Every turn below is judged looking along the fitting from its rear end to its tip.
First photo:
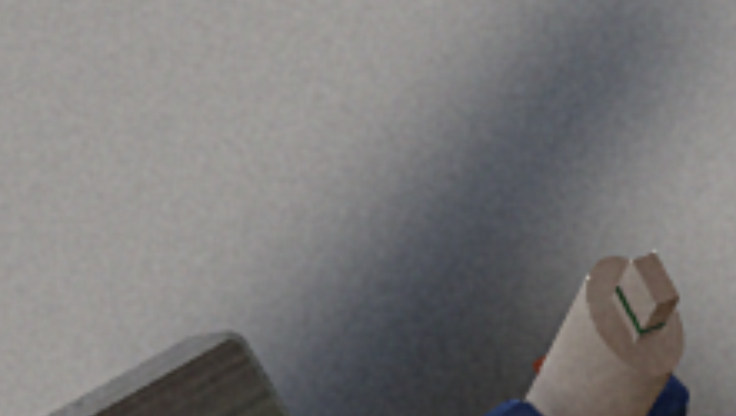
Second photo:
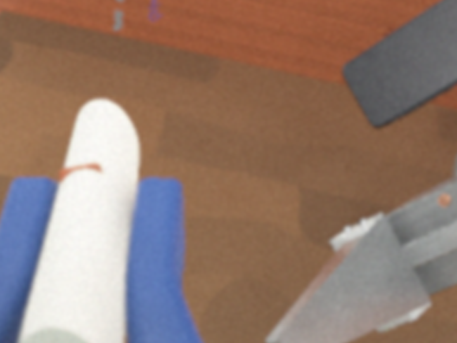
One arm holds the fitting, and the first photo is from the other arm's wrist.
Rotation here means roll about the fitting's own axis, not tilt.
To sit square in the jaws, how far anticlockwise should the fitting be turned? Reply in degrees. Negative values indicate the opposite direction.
-11
